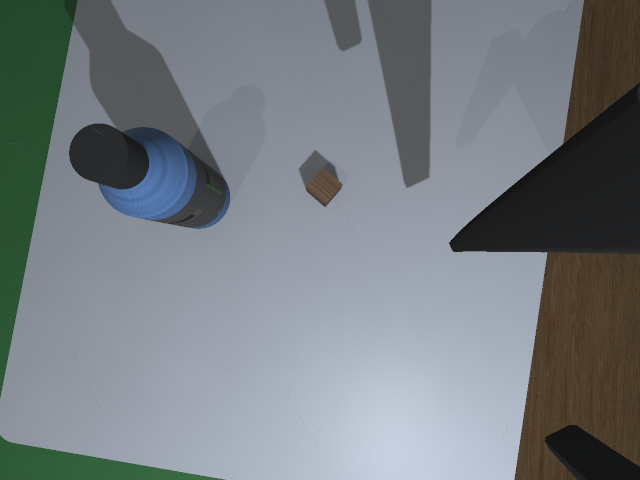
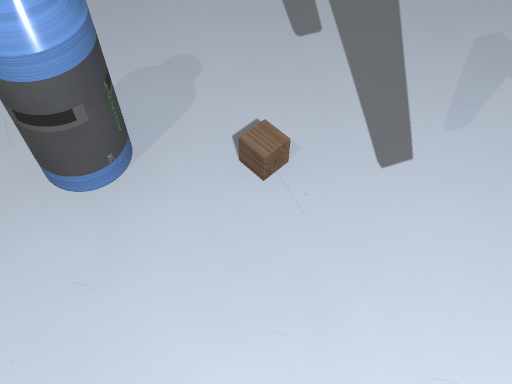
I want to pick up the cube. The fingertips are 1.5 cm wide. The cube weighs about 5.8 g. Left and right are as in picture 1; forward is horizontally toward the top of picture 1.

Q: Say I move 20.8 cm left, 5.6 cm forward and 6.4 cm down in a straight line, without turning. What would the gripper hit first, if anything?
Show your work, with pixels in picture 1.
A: Path of the gripper's tip: [512, 336] to [115, 219]
Height above the table: 15.5 cm to 9.0 cm
After 15.6 cm, a finger hits the bottle at [160, 174].
Answer: The bottle
